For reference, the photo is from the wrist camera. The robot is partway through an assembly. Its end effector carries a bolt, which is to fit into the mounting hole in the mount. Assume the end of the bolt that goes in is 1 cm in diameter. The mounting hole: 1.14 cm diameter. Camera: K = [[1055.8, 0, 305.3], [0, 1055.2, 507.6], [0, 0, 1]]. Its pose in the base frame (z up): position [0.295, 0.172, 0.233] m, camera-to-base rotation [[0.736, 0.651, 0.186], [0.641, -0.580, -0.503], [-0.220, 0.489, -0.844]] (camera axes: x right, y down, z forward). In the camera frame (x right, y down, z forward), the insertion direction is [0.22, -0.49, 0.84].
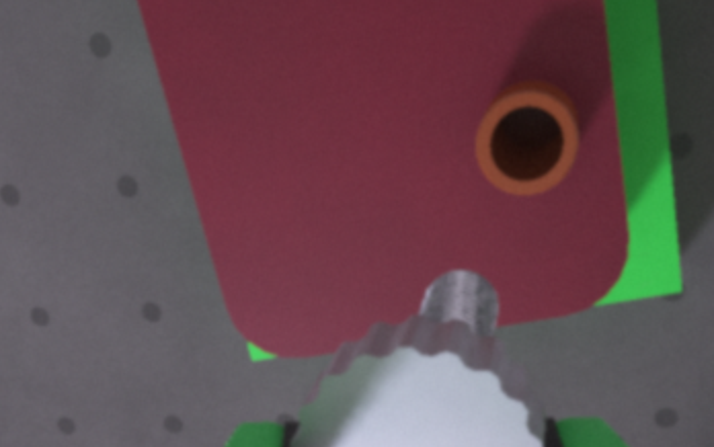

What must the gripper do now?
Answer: Shift the bolt 5.4 mm right and 12.9 mm up in the image. Then push it straight in.
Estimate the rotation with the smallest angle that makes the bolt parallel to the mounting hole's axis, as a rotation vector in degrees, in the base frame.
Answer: [0, 0, 0]
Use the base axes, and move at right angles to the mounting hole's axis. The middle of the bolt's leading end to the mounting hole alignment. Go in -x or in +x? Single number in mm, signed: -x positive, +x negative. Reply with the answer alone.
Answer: +4.4
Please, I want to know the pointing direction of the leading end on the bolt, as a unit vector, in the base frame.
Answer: [0.00, 0.00, -1.00]
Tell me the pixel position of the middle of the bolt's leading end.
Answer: (461, 304)
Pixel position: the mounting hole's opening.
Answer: (526, 144)
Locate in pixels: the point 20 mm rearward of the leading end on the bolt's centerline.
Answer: (444, 361)
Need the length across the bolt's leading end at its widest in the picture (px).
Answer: 73
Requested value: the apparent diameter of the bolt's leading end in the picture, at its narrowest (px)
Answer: 70
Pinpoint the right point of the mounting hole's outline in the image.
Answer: (563, 145)
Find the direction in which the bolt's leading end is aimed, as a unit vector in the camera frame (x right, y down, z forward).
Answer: [0.22, -0.49, 0.84]
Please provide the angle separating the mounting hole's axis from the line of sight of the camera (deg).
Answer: 11
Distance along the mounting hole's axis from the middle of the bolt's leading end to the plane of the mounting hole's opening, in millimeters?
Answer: Can't tell exactly when looking along the axis: about 34 to 53 mm. A look from the side would settle it.
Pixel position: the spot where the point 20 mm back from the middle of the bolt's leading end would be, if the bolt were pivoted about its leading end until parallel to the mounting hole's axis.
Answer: (444, 361)
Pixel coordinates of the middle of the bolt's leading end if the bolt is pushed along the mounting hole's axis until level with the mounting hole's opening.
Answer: (485, 224)
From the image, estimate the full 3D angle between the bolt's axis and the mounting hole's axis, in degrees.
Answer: 0
